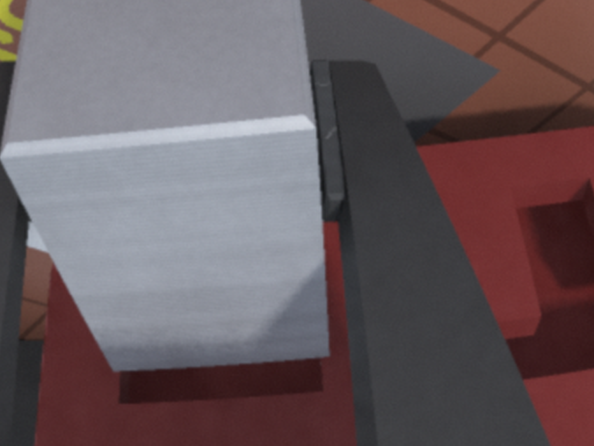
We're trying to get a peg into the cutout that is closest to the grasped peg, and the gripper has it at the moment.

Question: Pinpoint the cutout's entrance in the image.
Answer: x=218, y=309
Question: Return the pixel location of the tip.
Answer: x=219, y=275
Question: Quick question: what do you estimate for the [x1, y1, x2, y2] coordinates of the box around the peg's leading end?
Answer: [121, 188, 322, 367]
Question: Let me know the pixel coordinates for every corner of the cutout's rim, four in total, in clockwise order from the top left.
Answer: x=126, y=235, x=308, y=219, x=323, y=391, x=118, y=404
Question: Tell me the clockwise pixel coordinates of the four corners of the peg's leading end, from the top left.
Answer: x=129, y=204, x=307, y=188, x=322, y=353, x=121, y=367
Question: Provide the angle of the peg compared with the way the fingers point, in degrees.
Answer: 93
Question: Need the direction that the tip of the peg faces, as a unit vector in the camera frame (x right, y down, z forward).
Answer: [0.16, 0.67, 0.73]
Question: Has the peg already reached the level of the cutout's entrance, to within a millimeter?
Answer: no
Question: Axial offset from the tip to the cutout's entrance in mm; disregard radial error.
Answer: 9.2 mm
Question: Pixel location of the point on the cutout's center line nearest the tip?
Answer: x=209, y=275
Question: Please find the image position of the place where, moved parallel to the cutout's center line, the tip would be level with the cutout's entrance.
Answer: x=227, y=308
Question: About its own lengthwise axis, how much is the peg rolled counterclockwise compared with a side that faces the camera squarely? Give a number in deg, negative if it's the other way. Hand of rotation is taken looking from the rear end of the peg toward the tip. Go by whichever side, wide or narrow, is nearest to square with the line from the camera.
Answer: -11
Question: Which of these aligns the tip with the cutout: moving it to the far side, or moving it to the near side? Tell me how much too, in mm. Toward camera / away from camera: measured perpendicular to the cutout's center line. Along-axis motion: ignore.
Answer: 0.3 mm to the far side
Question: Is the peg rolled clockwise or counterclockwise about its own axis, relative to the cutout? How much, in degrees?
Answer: 0 degrees
